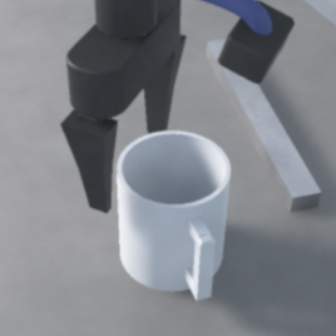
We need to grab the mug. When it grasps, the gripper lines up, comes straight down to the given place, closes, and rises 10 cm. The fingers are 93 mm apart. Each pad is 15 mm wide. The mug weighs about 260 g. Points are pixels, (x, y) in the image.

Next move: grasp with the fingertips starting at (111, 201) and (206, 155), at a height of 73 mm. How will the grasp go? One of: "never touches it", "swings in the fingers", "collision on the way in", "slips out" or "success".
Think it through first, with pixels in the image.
Way in: clear.
The fingers overlap it by 24 mm from their tips.
Width at the pads: 84 mm
Once gripped, the pads press on it about 10° from head-on.
Weight: about 260 g
Center of mass: (175, 222), 22 mm horizontally from the middle of where it's gripped
The pads can hold that.
Answer: success
